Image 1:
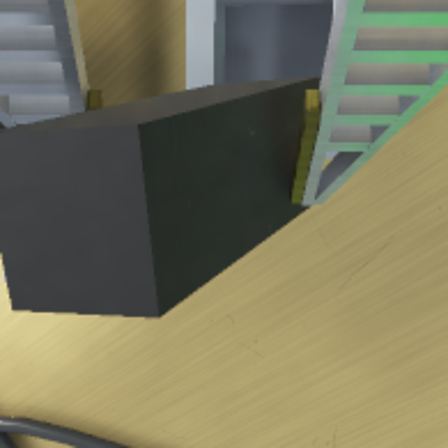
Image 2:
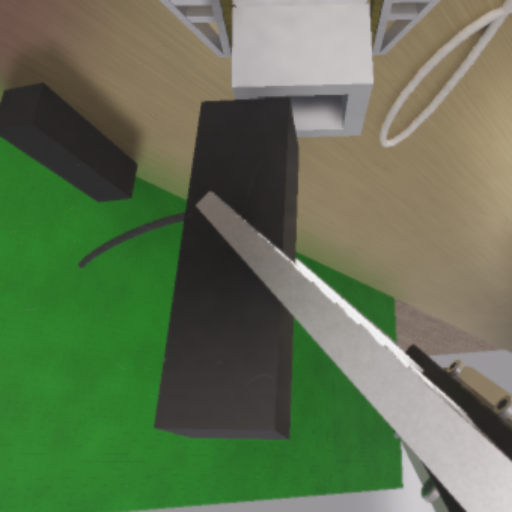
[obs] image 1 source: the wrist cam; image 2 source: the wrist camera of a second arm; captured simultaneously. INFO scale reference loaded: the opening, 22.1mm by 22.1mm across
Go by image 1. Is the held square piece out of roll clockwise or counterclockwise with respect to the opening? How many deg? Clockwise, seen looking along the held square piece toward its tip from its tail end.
Counterclockwise, 4.8 deg

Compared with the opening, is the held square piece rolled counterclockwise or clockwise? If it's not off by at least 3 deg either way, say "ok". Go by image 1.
Counterclockwise

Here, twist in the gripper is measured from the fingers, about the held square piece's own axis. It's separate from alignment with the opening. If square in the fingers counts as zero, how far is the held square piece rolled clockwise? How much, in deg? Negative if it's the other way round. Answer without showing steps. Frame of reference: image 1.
-5.6

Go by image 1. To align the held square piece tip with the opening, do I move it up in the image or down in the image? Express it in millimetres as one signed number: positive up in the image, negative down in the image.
13.2

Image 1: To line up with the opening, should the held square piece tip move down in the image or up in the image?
Up

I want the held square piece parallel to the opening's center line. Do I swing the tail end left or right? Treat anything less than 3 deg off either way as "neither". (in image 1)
Right

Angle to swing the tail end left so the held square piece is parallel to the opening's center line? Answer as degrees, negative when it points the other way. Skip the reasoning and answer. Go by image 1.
-15.3

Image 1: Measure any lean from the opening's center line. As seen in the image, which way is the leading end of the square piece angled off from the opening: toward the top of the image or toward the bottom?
top

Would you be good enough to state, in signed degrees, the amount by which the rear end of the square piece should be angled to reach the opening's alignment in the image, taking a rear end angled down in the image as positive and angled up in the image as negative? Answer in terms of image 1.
-2.1°
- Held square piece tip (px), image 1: (266, 142)
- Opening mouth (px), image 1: (270, 66)
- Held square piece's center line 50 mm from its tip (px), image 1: (156, 189)
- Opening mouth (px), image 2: (303, 114)
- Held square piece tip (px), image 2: (253, 126)
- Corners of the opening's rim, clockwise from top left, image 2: (257, 96), (348, 94), (343, 129), (265, 131)
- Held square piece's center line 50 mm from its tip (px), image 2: (237, 312)
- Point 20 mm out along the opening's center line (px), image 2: (304, 187)
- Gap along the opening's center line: 3.2 mm
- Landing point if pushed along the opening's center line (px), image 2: (253, 115)
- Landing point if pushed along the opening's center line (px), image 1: (267, 140)

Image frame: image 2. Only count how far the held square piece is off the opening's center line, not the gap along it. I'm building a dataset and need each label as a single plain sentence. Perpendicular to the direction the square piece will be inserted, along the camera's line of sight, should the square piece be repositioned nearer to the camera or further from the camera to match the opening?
It should be repositioned nearer to the camera.
